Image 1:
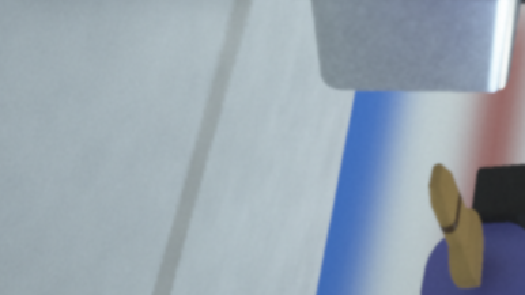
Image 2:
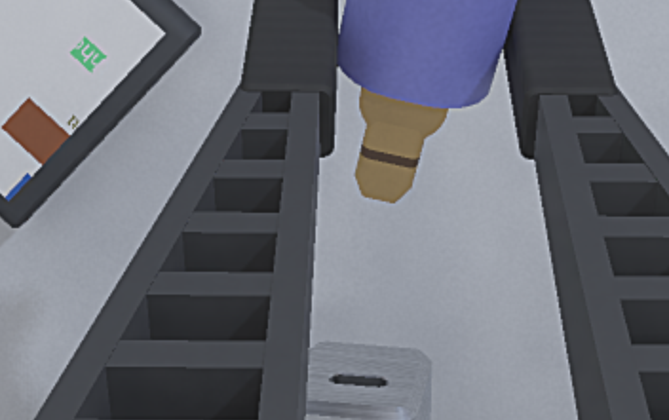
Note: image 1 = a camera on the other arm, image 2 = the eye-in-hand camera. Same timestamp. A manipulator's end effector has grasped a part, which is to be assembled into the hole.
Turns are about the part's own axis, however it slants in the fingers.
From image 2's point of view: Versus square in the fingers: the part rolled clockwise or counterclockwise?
Clockwise
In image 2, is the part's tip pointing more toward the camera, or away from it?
Away
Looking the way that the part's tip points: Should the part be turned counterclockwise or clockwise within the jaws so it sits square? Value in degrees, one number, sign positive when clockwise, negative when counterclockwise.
-6
